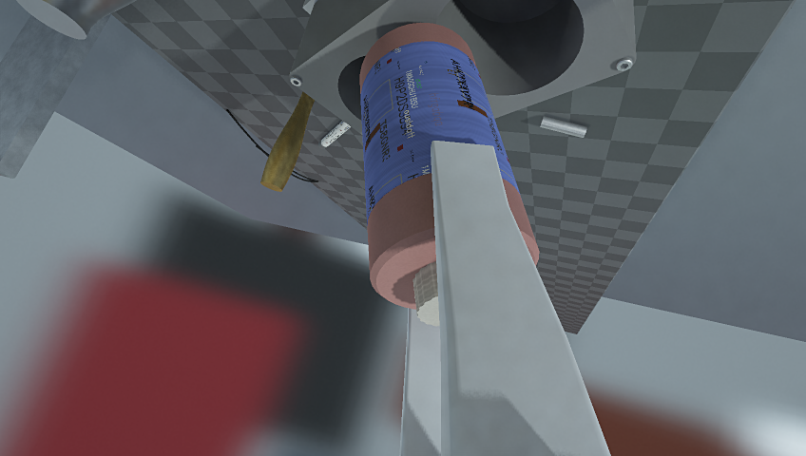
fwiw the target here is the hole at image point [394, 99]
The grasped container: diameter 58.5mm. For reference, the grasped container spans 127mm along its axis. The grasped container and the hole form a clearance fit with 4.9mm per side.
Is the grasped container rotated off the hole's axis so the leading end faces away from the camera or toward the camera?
away
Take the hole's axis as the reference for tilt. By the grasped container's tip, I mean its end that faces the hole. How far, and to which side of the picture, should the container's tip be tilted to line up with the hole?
13° to the right
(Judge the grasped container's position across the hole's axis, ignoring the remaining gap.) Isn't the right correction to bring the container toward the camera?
No
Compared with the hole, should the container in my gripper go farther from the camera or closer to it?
It should go farther from the camera.
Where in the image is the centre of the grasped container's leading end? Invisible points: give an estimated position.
[417, 78]
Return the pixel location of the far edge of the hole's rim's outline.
[388, 132]
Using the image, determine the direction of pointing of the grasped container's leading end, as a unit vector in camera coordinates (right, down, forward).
[-0.10, -0.82, 0.57]
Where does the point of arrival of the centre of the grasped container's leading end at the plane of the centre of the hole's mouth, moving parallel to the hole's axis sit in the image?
[420, 62]
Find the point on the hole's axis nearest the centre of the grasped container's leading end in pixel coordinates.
[391, 113]
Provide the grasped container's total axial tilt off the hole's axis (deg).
20 deg
